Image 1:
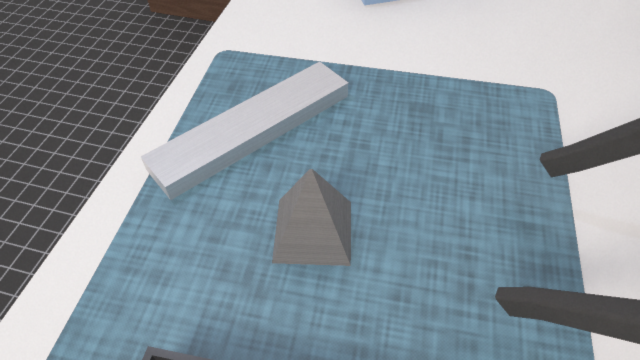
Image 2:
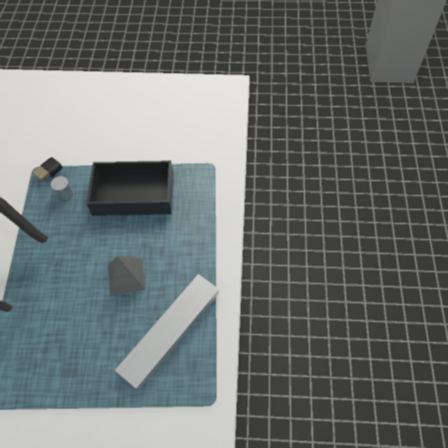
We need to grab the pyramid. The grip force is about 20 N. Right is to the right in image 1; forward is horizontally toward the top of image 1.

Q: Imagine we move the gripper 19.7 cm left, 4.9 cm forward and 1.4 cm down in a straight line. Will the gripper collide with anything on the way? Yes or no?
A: No
